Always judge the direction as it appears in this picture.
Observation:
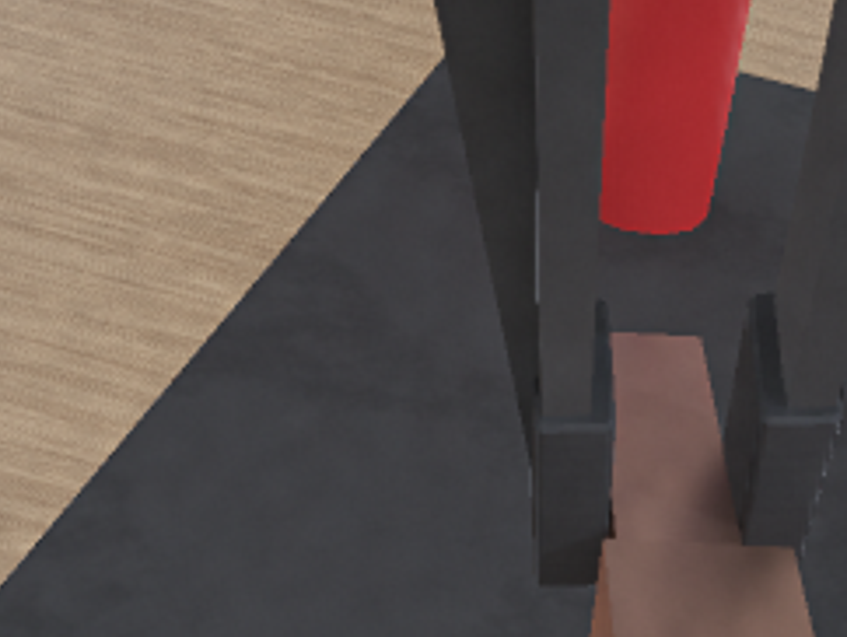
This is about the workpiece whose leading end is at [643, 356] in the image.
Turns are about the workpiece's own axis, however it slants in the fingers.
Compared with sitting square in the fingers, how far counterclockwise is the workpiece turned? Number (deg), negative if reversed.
-5.3
